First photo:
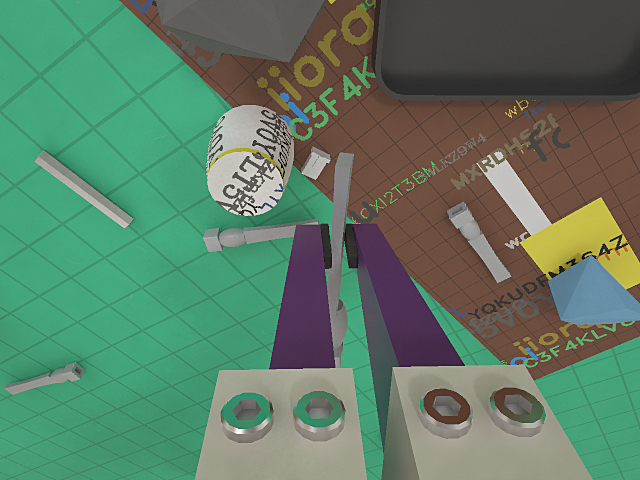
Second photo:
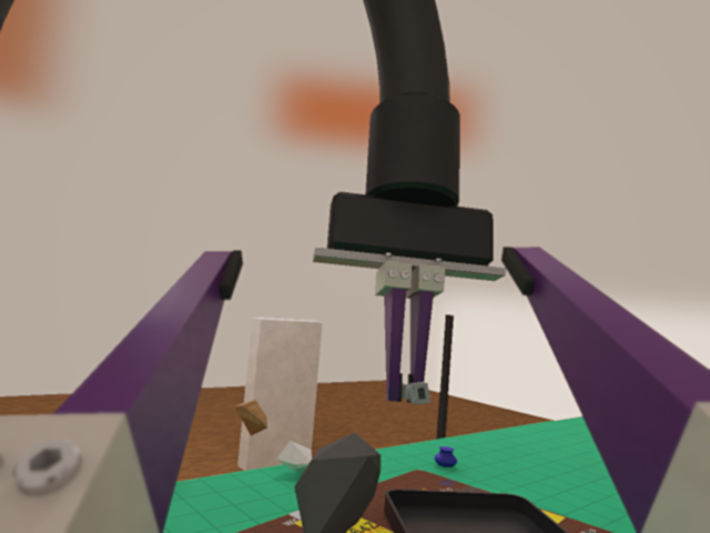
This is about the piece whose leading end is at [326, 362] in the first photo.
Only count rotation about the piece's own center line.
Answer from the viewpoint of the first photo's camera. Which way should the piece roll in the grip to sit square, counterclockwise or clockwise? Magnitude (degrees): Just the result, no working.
counterclockwise, 10.6 deg
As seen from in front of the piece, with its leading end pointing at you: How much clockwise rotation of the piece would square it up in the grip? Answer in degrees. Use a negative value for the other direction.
10.6
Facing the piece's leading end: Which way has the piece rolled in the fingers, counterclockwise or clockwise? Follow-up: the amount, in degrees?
counterclockwise, 10.6 deg
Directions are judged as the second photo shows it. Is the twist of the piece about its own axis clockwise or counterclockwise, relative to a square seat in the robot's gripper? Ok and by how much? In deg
counterclockwise, 10.6 deg
